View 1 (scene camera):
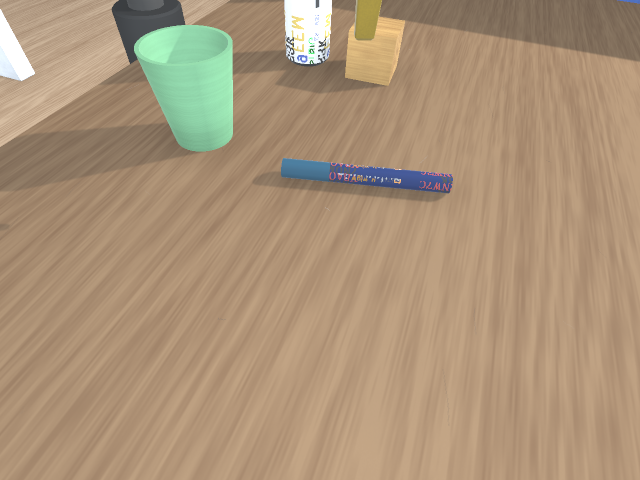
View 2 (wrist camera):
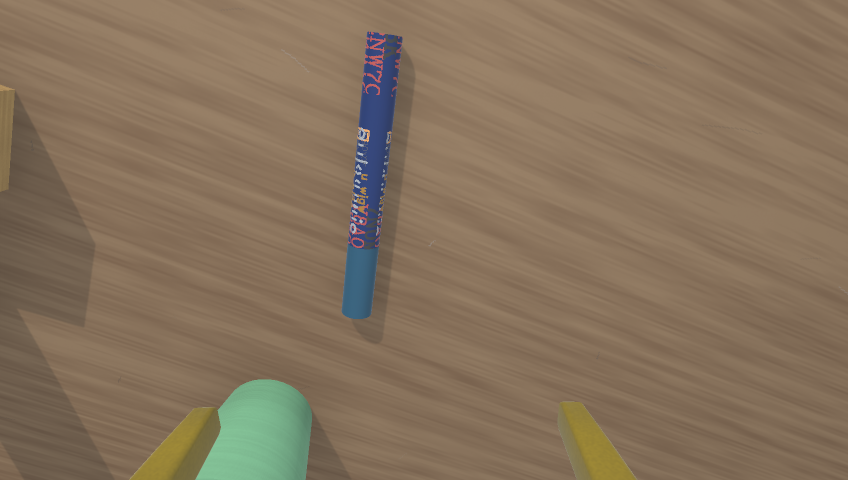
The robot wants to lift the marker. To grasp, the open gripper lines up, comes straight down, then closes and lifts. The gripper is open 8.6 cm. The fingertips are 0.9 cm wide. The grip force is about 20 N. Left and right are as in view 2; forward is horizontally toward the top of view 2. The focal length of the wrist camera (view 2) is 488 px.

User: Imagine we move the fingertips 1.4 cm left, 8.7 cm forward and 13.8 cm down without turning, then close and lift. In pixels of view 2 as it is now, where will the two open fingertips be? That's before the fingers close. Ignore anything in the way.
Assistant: [278, 53] and [467, 50]

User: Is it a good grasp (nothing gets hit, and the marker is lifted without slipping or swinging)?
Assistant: Yes.

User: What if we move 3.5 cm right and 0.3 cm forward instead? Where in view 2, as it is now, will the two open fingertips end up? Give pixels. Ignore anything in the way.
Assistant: [354, 409] and [696, 404]

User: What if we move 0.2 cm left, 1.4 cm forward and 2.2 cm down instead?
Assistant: [235, 327] and [536, 322]

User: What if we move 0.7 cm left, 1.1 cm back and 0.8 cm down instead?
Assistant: [210, 430] and [519, 425]
